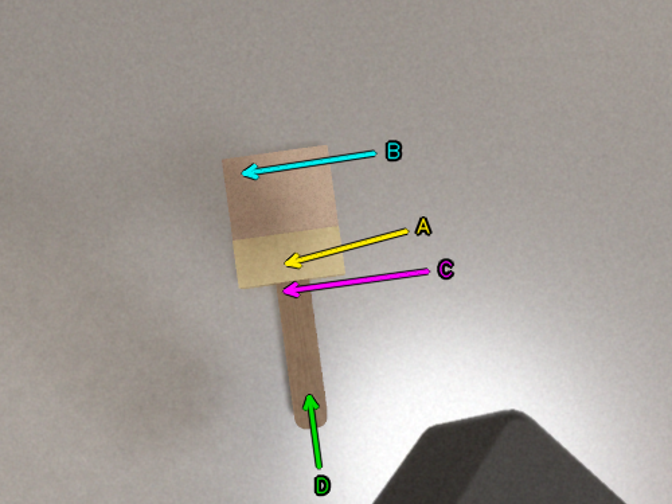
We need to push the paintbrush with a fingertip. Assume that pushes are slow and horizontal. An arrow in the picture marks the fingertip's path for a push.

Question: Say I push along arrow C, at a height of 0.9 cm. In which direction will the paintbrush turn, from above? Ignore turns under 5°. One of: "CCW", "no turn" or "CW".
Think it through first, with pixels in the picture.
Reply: The push goes from (427, 271) to (285, 291).
In the picture, it goes mostly left.
The center of mass is at (290, 262).
The push's line passes below the center of mass.
Pushing left, below the center of mass, turns it clockwise.
Answer: CW
